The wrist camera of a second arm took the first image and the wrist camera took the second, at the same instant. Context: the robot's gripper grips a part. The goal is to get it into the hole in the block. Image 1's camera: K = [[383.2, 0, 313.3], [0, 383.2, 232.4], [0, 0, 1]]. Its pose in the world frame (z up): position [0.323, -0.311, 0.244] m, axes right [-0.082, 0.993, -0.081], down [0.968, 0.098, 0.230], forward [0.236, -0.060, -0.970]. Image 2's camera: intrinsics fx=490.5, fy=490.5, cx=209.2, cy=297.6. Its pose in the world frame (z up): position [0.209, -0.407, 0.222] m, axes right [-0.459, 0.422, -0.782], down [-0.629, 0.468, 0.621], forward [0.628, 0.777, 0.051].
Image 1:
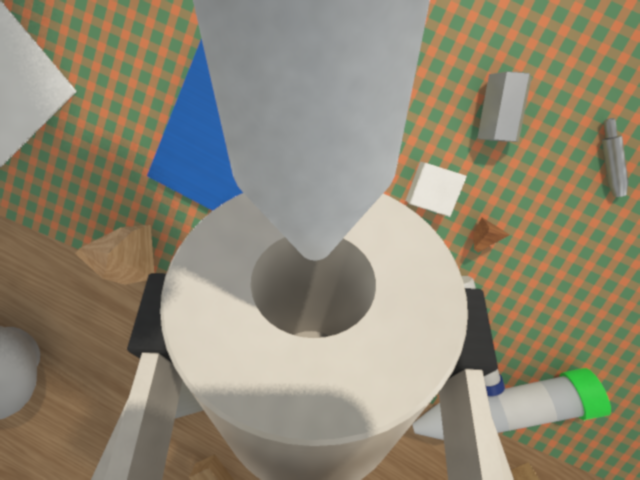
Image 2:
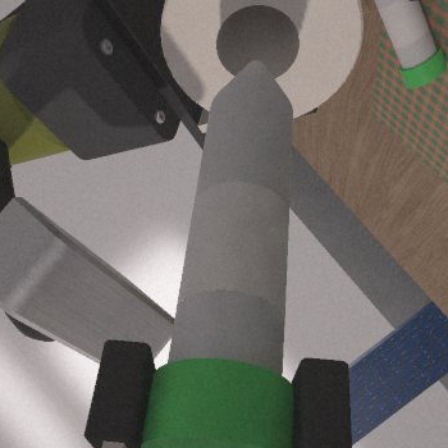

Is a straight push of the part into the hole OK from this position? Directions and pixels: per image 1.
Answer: Yes. It's lined up and straight, so slide it straight in.
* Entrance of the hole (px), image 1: (313, 279)
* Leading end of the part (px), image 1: (315, 247)
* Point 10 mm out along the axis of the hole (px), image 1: (314, 250)
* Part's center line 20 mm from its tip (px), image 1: (314, 166)
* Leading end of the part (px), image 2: (256, 69)
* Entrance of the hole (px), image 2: (257, 46)
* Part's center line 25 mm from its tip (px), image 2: (250, 124)
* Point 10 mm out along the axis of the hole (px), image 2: (255, 66)
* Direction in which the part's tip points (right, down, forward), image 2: [0.11, -0.86, 0.49]
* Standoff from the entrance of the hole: 11.0 mm
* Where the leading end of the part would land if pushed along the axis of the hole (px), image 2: (257, 46)
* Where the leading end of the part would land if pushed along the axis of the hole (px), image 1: (314, 279)
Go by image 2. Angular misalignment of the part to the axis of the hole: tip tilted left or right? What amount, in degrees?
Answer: 0.9 deg right
